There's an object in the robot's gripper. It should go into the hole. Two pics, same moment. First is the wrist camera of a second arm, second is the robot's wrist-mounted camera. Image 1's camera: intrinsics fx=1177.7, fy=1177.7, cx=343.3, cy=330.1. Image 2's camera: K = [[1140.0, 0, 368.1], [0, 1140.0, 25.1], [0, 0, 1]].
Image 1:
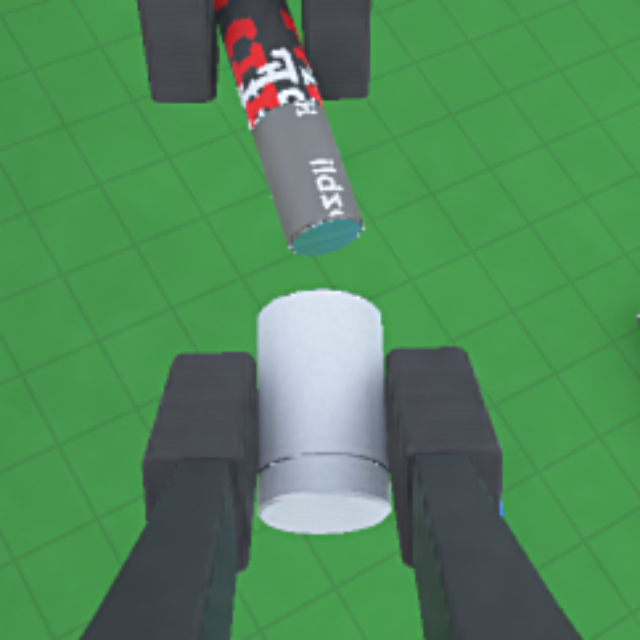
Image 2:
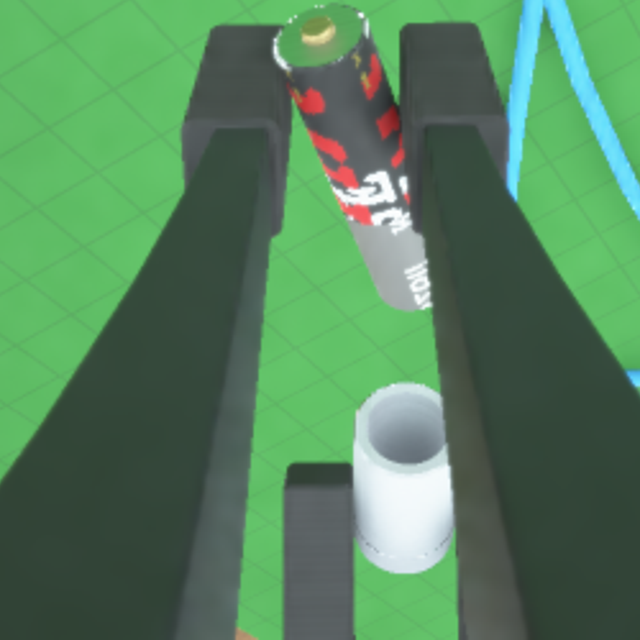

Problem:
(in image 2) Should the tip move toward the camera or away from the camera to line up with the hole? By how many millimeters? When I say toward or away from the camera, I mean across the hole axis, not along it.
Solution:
10.6 mm toward

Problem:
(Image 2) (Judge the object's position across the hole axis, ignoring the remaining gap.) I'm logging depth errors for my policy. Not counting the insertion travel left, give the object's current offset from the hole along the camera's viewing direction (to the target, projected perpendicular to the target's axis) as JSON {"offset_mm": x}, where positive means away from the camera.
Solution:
{"offset_mm": 10.6}

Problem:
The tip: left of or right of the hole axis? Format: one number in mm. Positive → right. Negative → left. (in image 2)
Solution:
0.3

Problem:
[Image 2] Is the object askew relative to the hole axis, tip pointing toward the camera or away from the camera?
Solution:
Away

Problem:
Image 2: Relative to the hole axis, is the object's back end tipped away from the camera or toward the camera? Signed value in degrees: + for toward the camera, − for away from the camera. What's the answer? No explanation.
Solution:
6

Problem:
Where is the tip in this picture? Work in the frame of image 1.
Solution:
(326, 238)

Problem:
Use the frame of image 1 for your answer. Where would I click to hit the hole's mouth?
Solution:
(319, 317)

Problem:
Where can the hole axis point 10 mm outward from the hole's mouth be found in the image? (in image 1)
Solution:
(317, 244)

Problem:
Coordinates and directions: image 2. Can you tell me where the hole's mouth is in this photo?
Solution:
(407, 427)

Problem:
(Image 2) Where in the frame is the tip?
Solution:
(415, 277)

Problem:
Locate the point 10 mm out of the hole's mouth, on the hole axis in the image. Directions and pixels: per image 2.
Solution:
(409, 380)

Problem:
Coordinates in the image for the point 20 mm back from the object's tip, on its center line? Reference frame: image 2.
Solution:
(377, 179)

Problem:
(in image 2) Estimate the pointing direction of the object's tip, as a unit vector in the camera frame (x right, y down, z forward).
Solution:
[0.26, 0.72, 0.64]

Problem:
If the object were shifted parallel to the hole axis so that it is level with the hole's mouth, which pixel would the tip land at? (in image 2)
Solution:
(412, 360)

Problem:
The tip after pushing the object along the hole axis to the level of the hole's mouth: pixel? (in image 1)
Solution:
(329, 355)

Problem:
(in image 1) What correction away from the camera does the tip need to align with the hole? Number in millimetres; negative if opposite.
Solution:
-10.5

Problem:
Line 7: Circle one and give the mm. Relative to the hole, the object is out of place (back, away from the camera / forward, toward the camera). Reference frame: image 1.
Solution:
Back, away from the camera, 10.5 mm
